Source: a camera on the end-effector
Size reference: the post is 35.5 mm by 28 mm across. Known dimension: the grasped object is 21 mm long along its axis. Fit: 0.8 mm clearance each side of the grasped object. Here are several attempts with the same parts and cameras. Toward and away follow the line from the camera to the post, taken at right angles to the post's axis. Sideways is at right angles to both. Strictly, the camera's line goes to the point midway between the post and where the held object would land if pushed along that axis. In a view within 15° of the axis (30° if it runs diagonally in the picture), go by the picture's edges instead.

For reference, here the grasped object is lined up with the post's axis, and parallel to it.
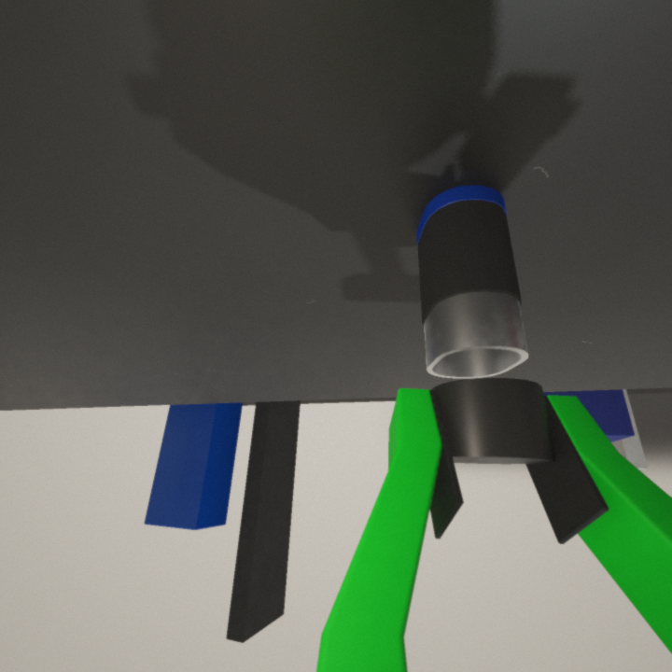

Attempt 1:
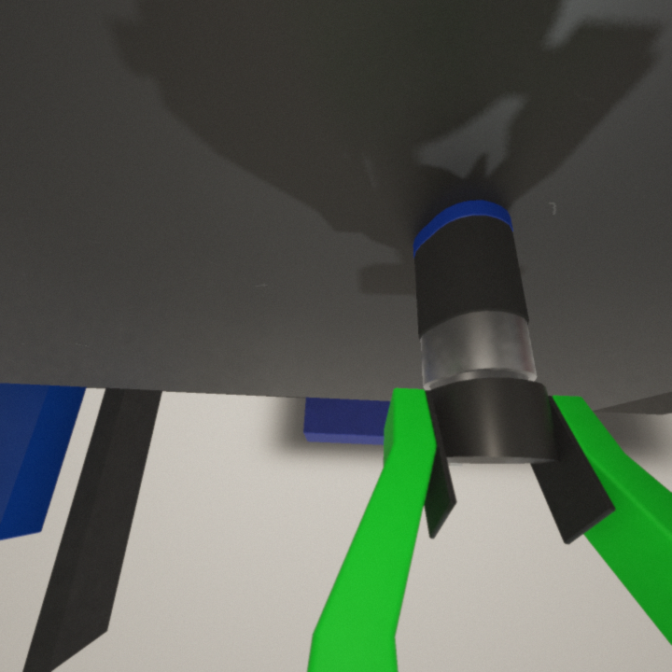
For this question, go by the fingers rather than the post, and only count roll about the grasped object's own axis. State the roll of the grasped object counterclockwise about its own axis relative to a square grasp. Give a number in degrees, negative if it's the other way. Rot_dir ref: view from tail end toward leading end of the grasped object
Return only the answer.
-20

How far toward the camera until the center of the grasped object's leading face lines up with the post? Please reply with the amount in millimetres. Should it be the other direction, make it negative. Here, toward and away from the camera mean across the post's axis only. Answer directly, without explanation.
0.0

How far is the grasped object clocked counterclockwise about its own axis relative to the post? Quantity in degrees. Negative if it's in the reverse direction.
2

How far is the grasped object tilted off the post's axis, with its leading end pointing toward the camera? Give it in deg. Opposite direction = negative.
0

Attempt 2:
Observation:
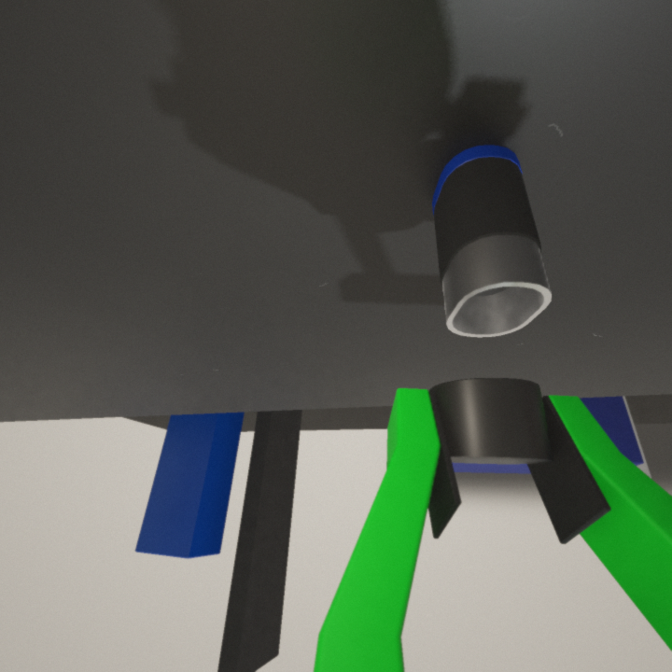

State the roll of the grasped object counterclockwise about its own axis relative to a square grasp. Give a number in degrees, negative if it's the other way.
7

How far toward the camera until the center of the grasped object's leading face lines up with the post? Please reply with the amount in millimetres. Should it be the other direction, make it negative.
5.6

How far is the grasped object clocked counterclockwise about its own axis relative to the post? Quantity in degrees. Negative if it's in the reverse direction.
7

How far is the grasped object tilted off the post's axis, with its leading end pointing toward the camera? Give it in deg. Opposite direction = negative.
4
